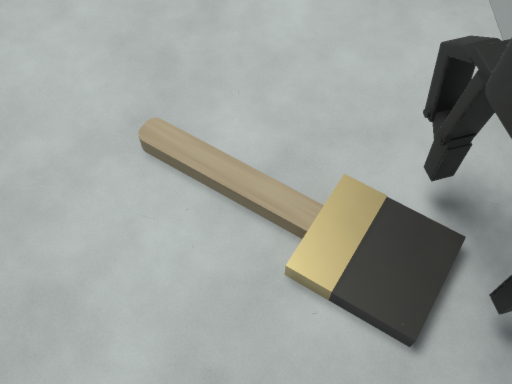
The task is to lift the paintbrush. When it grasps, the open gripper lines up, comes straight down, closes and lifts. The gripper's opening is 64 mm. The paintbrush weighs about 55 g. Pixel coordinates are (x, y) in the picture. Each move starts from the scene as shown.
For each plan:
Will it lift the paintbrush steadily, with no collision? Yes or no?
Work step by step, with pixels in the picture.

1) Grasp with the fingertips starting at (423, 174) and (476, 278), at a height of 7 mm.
Way in: clear.
The fingers overlap it by 5 mm from their tips.
They only catch its edge, so the first finger pushes it aside.
Answer: No

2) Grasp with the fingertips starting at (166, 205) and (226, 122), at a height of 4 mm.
Way in: clear.
The fingers overlap it by 8 mm from their tips.
Width at the pads: 18 mm
Once gripped, the pads press on it head-on.
Weight: about 55 g
Center of mass: (320, 226), 79 mm horizontally from the middle of where it's gripped
The pads can hold that.
Answer: Yes

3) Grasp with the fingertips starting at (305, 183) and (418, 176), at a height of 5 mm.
Way in: a finger hits the paintbrush at (290, 187).
Answer: No

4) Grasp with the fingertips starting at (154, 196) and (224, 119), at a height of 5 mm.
Way in: clear.
The fingers overlap it by 7 mm from their tips.
Width at the pads: 18 mm
Once gripped, the pads press on it head-on.
Weight: about 55 g
Center of mass: (320, 226), 84 mm horizontally from the middle of where it's gripped
The pads can hold that.
Answer: Yes

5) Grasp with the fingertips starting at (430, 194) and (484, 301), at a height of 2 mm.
Way in: clear.
The fingers overlap it by 10 mm from their tips.
They meet a corner or a slope.
That's too steep for friction to hold.
Answer: No
